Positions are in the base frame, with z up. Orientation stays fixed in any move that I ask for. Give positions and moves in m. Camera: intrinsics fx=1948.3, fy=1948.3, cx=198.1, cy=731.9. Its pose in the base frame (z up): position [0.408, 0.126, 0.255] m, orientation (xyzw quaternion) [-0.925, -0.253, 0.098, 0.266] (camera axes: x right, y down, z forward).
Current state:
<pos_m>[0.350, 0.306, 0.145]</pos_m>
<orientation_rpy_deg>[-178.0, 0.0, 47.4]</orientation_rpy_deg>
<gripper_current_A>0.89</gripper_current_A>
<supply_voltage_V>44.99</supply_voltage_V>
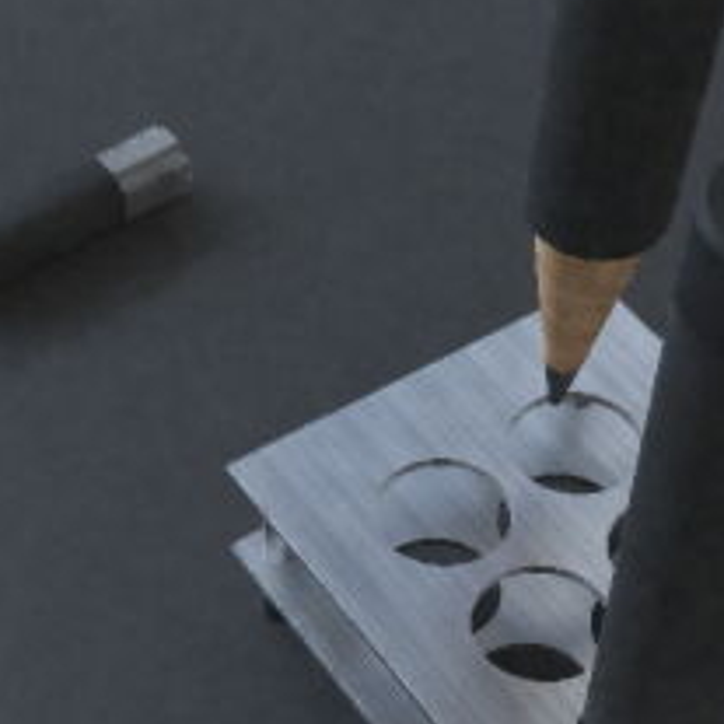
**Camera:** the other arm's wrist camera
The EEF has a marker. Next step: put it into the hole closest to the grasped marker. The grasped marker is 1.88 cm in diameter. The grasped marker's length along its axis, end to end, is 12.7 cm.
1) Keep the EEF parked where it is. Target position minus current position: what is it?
[0.000, 0.000, 0.000]

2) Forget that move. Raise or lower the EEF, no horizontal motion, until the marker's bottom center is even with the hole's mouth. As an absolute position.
[0.350, 0.306, 0.135]

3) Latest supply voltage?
44.99 V
